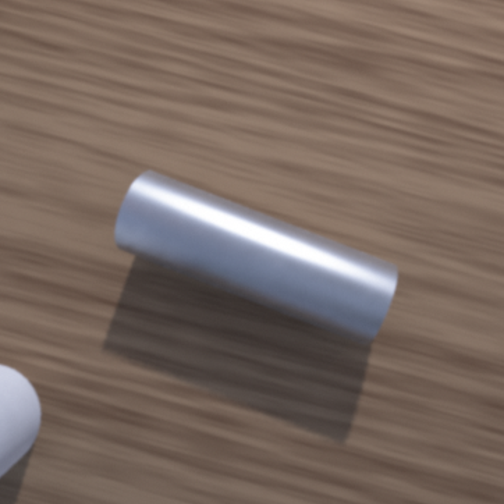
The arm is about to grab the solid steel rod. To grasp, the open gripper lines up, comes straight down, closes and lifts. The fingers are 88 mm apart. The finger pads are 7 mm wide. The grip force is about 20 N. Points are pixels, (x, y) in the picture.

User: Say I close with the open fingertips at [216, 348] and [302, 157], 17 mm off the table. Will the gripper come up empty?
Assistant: No
